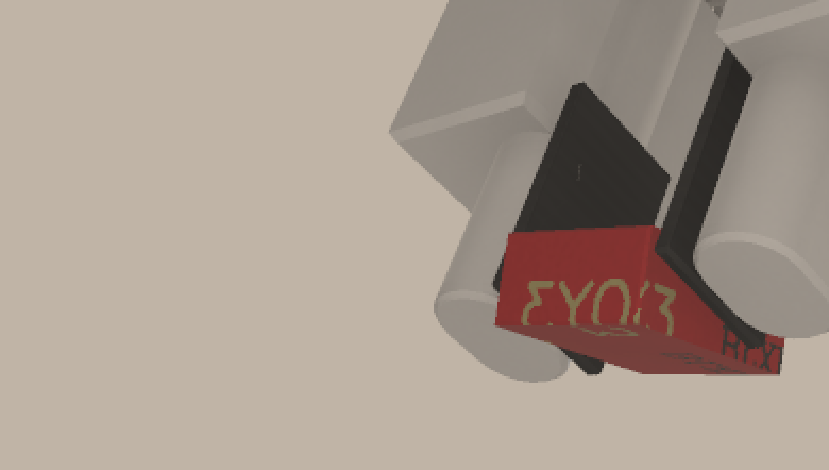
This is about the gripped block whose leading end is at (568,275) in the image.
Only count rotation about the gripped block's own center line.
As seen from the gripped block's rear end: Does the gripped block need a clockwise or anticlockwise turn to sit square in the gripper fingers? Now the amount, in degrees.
clockwise, 7°

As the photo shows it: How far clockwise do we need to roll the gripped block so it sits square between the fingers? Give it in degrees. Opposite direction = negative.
-7

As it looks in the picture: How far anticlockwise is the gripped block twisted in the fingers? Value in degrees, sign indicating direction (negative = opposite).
-7

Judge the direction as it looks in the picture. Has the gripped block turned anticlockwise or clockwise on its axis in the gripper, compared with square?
clockwise
